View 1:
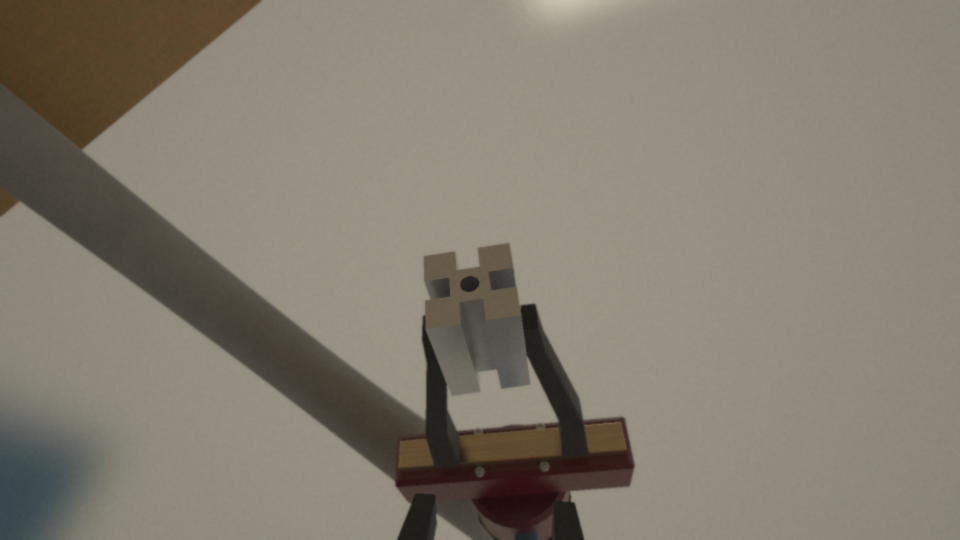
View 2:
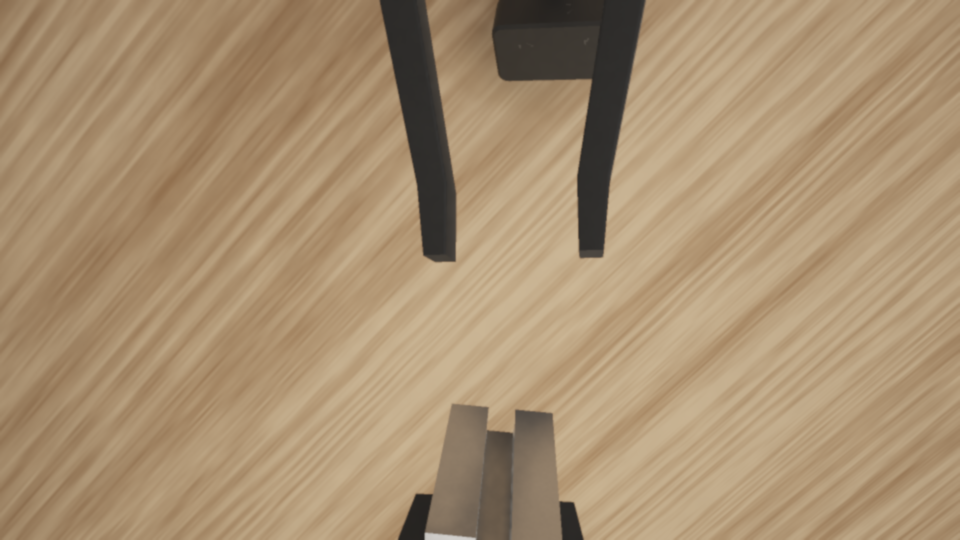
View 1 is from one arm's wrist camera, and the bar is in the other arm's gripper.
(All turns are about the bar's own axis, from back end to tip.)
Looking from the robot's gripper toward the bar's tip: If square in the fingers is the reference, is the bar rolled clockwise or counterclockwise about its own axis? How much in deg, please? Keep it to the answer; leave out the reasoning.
clockwise, 3°

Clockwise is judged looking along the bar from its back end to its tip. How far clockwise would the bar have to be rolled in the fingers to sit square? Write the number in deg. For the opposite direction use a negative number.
-3

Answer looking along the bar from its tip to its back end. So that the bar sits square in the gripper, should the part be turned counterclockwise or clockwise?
clockwise

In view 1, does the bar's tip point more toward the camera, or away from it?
toward

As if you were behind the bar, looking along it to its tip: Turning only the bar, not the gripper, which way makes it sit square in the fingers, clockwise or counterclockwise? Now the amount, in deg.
counterclockwise, 3°
